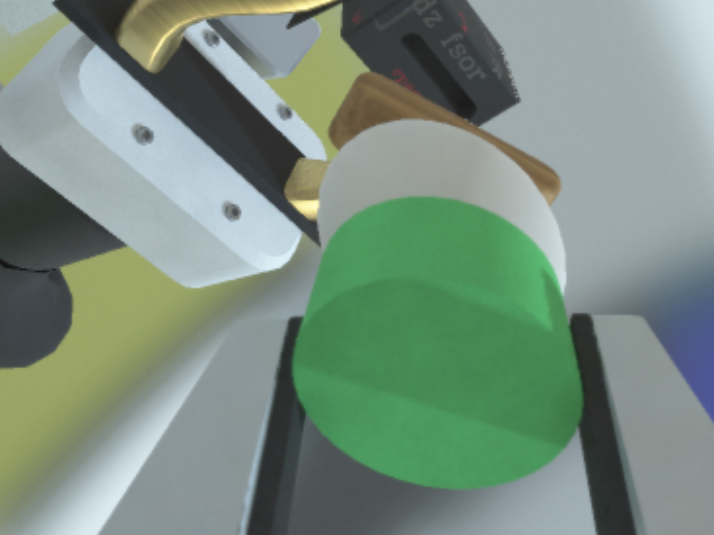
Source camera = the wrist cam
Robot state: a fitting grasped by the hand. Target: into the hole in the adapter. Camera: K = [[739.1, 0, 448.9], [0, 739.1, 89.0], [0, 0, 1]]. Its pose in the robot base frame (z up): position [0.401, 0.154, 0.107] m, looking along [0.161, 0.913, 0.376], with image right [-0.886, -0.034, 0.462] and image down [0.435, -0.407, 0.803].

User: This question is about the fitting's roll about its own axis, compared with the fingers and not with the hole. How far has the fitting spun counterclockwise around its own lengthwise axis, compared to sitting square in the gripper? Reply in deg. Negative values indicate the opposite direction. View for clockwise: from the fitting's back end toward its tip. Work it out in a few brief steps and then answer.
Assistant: Across its tip, its midline runs from (394, 94) to (498, 150)
Square in the fingers, that would run from (387, 122) to (507, 122)
So it's rolled about 30° clockwise
=> -30

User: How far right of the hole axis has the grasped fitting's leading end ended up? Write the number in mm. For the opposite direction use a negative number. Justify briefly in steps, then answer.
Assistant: Tip at (447, 122), hole at (439, 78)
Gap along the axis ≈ 17.9 mm
Pushed straight in, it lands at (439, 78)
Its miss has a component of 0.0 px right
Scale that way ≈ 4.44 px/mm
Offset = 0.0 / 4.44 = 0.0 mm
=> 0.0

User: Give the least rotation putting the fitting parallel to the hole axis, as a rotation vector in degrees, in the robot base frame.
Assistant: [-12, 0, -1]

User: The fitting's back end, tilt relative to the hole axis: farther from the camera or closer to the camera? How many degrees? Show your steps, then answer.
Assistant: If it were straight, the fitting would be seen about 34° from end-on
It's seen about 23° from end-on
Its back end leans 34 - 23 = 11° closer to the camera, so its tip points farther from the camera
=> 11° closer

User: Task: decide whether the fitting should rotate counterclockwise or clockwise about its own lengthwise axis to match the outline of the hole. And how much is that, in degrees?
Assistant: 25° clockwise

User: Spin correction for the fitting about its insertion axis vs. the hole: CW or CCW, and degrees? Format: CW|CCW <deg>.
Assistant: CW 25

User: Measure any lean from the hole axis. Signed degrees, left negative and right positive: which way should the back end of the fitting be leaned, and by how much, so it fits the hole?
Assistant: +5°

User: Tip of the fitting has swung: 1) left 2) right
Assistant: 2

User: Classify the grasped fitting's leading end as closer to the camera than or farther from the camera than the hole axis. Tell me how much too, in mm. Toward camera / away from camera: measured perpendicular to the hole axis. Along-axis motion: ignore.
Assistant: 0.0 mm

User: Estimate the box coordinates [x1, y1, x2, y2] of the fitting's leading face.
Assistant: [389, 84, 504, 158]

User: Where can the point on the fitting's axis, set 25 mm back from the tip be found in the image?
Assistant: (445, 179)

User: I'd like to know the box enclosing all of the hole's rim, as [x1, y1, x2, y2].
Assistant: [395, 30, 480, 122]

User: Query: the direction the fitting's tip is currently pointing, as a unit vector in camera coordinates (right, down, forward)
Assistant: [0.01, -0.36, 0.93]

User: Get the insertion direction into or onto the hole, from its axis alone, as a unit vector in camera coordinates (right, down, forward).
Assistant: [-0.10, -0.52, 0.85]

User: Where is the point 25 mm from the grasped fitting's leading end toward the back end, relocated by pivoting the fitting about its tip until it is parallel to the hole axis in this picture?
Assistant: (461, 201)
